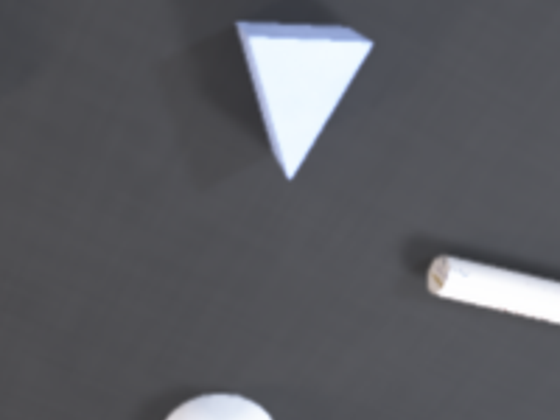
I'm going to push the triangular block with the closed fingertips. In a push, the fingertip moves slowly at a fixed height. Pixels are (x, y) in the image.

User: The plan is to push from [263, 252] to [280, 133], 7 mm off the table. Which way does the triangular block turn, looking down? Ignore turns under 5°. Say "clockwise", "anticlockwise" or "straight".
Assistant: straight
